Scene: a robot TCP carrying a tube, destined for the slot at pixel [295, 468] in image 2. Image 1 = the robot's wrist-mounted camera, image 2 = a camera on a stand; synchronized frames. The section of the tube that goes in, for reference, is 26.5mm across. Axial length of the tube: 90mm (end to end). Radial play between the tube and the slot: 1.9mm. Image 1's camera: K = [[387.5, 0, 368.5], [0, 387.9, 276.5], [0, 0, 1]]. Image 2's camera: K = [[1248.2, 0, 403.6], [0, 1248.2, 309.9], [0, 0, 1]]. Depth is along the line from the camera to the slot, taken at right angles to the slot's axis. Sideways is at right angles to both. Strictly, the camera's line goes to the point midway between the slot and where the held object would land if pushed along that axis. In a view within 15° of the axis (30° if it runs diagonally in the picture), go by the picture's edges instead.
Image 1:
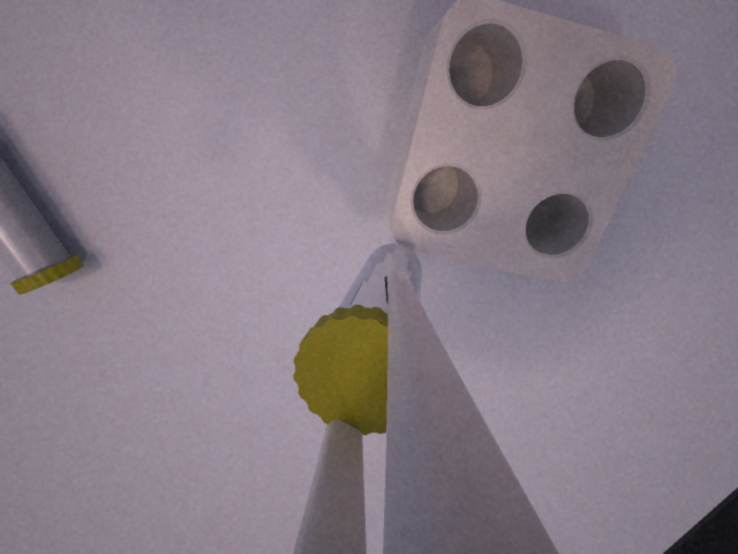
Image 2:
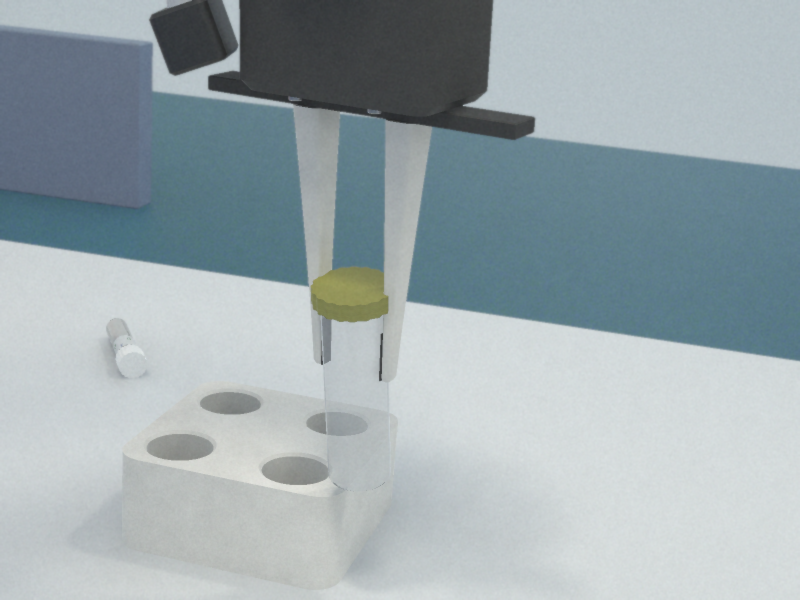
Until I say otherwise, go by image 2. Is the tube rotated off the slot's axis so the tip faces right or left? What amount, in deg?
5° right

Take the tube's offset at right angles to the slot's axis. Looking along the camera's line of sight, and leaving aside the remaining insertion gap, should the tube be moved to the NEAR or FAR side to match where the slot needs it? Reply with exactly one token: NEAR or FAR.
FAR

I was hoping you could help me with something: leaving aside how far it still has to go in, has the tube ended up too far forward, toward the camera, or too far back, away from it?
forward

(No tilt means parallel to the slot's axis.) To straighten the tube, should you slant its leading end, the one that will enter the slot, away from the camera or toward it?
toward

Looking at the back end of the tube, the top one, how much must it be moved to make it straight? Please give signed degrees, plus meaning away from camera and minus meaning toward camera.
+10°
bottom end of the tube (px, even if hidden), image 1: [393, 271]
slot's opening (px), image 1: [446, 200]
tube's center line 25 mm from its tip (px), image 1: [387, 289]
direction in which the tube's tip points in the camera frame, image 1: [0.16, -0.30, 0.94]
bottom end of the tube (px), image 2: [359, 474]
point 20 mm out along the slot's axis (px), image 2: [297, 427]
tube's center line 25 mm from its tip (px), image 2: [357, 425]
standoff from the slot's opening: 12 mm
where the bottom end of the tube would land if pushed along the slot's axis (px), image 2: [357, 500]
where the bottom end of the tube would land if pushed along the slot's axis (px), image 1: [391, 262]
